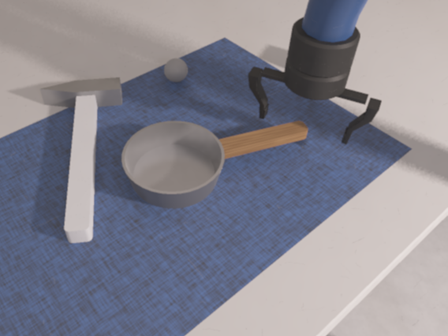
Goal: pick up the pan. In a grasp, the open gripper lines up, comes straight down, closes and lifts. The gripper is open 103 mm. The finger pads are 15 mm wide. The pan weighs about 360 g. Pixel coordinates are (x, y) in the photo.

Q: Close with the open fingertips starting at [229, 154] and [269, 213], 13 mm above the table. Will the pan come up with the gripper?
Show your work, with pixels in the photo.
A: Way in: a finger hits the pan at [234, 141].
Answer: No
